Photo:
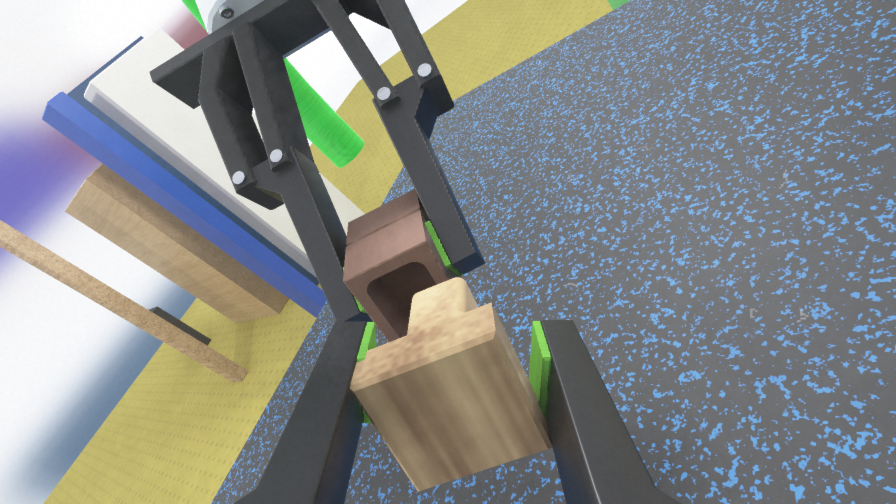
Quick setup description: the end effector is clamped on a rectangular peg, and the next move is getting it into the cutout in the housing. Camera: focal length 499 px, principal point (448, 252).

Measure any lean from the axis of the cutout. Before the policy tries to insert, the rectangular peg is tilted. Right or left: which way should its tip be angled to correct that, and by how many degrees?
Left, 7 degrees
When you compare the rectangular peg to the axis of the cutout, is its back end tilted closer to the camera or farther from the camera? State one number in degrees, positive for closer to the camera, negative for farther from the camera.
8
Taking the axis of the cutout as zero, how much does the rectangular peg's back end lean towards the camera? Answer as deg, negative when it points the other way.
8
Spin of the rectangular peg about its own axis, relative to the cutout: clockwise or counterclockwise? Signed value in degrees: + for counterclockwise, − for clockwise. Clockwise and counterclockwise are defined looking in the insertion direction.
-1
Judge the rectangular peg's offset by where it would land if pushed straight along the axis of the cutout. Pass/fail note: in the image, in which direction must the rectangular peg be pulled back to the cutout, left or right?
Left
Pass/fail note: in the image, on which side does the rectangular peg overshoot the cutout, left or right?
Right
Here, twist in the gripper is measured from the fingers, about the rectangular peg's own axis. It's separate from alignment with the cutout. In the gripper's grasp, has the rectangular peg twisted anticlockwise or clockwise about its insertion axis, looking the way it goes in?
Anticlockwise
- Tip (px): (452, 318)
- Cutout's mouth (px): (411, 303)
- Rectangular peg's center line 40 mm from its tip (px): (453, 418)
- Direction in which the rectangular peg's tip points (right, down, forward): [0.01, -0.40, 0.92]
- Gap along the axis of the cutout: 10.5 mm
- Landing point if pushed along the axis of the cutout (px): (448, 296)
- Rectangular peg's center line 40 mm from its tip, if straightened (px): (478, 434)
